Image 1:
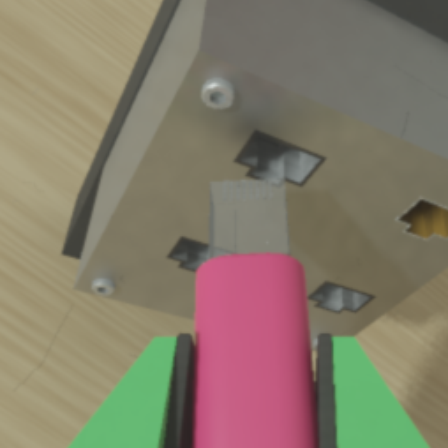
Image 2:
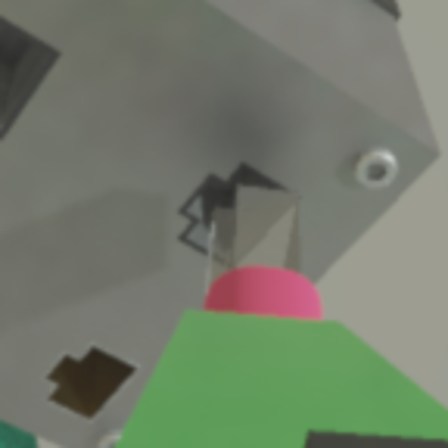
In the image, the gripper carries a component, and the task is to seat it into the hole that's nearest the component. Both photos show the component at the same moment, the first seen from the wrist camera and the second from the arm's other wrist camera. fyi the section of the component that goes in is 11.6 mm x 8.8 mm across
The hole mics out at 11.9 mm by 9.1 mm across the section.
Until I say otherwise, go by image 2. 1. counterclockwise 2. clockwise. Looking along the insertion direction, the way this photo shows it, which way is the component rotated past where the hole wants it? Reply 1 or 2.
1

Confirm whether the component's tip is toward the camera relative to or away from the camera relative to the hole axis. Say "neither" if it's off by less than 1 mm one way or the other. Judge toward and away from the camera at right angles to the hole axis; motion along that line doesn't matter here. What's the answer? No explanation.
Toward

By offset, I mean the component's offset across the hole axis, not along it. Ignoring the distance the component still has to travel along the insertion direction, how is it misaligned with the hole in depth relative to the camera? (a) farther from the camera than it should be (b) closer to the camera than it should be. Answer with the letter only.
b

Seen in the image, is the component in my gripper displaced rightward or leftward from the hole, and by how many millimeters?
Rightward, 2.6 mm

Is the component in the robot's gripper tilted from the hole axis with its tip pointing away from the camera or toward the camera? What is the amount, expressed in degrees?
3 degrees toward
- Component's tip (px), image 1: (248, 191)
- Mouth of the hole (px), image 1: (279, 159)
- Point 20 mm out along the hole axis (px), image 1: (278, 255)
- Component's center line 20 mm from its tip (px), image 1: (251, 303)
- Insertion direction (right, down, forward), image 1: [0.00, -0.80, 0.61]
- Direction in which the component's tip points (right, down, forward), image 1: [-0.06, -0.83, 0.56]
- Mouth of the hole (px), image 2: (237, 218)
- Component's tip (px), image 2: (260, 228)
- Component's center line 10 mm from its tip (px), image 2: (259, 288)
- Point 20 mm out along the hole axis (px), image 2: (244, 326)
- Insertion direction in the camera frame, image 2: [0.01, -0.61, 0.79]
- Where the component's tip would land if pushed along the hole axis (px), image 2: (257, 185)
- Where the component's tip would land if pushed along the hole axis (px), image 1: (250, 152)
